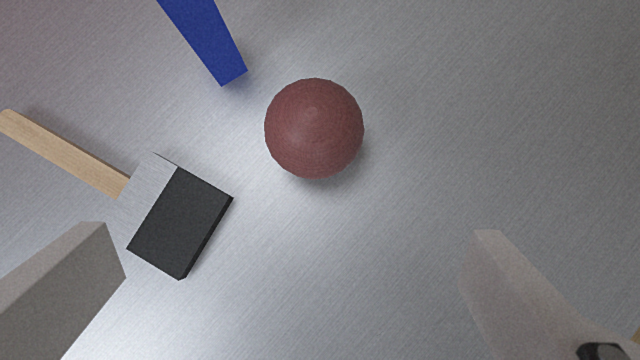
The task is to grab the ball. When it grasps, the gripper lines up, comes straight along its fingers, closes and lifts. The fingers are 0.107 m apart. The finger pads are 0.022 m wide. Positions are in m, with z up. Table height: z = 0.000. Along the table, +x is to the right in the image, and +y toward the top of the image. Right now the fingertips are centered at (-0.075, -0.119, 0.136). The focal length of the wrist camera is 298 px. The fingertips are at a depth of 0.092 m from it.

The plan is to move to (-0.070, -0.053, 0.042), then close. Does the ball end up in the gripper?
Yes.

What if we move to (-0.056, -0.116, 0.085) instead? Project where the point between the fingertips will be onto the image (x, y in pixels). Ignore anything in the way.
(339, 236)

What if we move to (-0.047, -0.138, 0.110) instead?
(368, 298)

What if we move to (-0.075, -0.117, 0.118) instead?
(294, 244)
